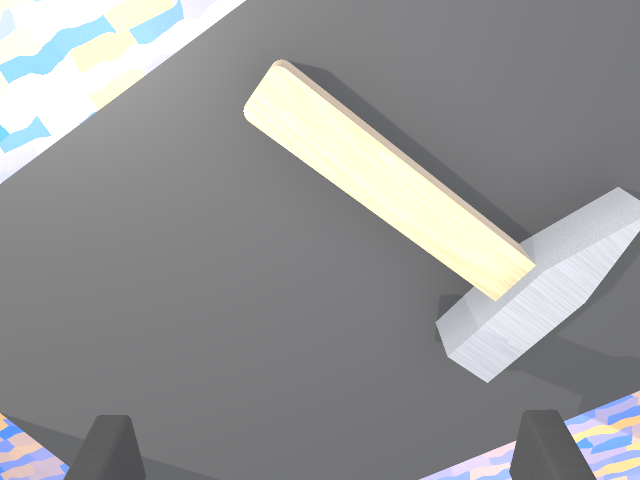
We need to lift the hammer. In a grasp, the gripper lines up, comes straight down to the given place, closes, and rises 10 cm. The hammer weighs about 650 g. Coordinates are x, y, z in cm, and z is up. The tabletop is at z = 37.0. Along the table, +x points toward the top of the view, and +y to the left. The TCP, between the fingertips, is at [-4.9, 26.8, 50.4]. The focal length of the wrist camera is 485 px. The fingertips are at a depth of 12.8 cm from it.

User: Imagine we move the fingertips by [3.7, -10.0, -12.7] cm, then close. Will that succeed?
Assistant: No.
